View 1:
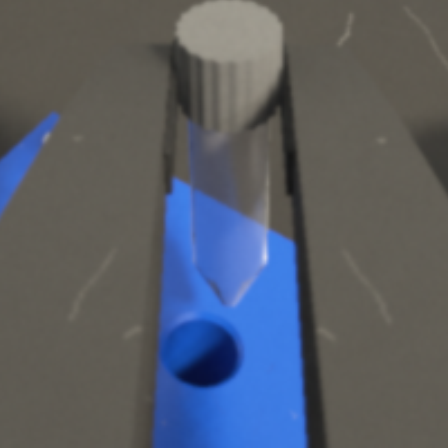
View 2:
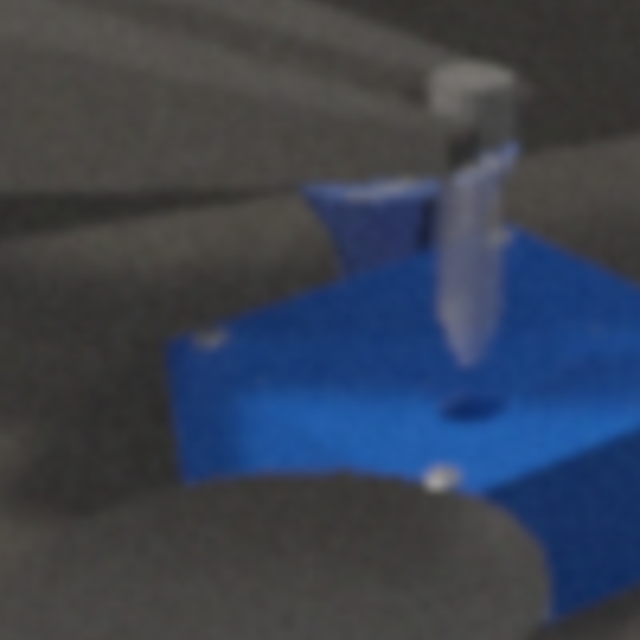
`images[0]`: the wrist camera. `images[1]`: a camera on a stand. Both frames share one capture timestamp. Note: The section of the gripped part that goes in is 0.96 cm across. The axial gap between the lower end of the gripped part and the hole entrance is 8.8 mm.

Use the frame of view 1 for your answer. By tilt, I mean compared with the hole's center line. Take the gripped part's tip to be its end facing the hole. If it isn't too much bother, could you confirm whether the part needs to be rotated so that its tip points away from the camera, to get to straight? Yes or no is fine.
Yes
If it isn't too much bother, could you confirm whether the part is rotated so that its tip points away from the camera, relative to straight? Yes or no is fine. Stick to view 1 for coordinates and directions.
No
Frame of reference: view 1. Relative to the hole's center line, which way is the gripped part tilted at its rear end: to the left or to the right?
left
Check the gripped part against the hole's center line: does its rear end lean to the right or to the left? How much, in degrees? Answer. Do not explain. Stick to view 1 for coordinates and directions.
7 degrees left
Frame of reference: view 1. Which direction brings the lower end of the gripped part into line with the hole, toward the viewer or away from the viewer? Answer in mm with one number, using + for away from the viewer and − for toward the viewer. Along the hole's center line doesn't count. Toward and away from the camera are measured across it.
-2.0
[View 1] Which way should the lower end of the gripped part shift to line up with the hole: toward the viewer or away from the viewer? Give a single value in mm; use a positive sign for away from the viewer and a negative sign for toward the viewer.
-2.0
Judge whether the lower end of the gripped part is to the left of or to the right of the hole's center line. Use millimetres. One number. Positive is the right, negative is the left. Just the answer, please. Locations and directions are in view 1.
2.6
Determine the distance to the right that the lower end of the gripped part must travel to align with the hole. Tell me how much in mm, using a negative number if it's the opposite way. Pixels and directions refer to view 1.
-2.6
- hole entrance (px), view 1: [201, 348]
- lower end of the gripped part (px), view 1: [229, 299]
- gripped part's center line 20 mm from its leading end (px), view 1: [229, 188]
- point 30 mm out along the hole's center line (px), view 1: [224, 199]
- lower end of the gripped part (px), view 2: [470, 362]
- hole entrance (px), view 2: [474, 406]
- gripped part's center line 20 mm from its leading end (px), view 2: [471, 235]
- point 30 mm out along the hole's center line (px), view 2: [455, 223]
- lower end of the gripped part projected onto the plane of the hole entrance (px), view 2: [475, 415]
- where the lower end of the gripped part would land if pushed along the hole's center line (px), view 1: [222, 339]
